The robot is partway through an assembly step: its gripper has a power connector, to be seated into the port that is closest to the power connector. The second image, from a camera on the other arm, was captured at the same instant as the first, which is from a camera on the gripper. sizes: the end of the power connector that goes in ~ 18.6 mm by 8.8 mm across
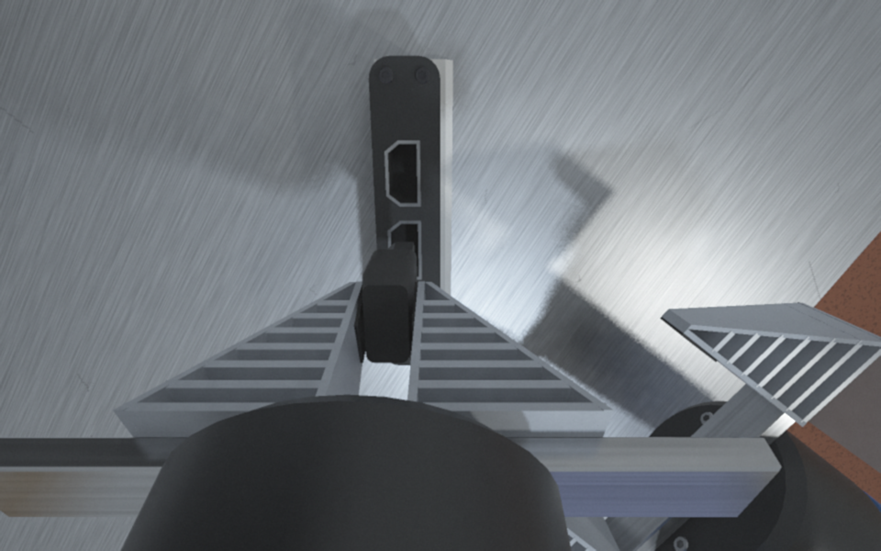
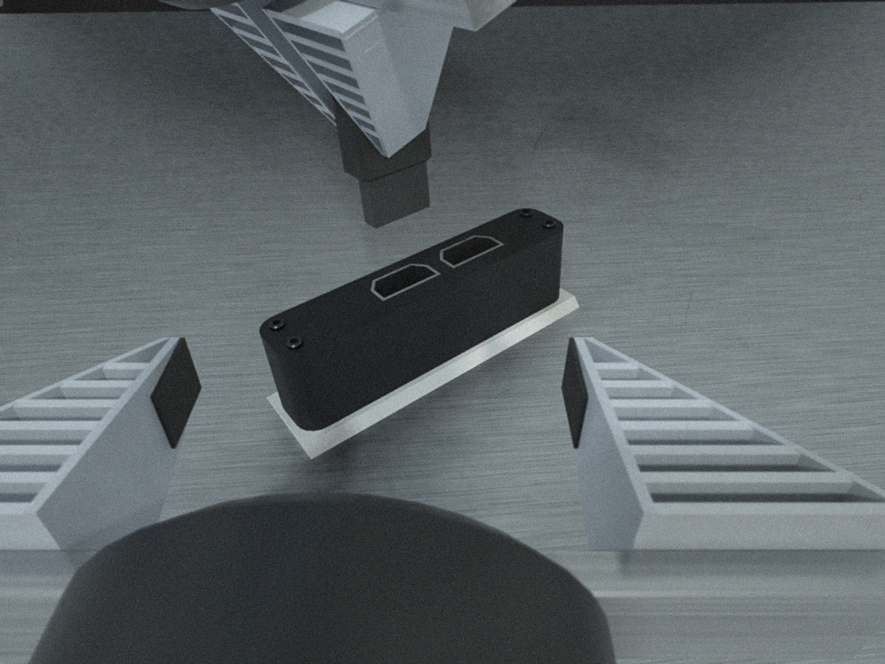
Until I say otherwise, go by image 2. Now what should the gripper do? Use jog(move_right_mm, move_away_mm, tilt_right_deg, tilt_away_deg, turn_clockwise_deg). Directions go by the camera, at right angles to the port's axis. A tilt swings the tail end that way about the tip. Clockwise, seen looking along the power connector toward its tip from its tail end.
jog(-0.2, 0.0, 0, 0, 0)
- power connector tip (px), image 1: (399, 271)
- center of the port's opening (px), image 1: (404, 250)
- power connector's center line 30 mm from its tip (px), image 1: (389, 313)
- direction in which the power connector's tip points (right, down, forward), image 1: [0.00, -0.34, 0.94]
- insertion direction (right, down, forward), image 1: [0.00, -0.33, 0.94]
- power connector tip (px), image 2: (394, 212)
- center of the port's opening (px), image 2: (402, 279)
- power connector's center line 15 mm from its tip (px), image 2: (388, 162)
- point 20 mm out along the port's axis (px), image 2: (394, 221)
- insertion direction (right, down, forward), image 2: [0.06, 0.79, 0.61]
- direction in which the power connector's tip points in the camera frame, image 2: [0.06, 0.79, 0.61]
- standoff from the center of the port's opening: 0.0226 m
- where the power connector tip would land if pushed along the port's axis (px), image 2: (402, 279)
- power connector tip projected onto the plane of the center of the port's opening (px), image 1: (405, 250)
